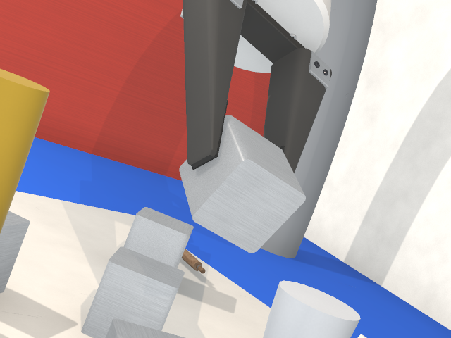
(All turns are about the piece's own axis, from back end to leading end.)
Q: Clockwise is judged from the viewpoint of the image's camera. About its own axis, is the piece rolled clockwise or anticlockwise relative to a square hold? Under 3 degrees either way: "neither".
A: Anticlockwise
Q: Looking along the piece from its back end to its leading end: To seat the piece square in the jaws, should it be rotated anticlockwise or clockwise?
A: Anticlockwise
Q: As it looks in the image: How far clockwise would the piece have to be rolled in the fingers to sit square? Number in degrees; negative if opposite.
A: 4.3
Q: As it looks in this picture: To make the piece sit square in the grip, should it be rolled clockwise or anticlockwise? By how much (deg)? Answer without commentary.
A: 4.3 degrees clockwise
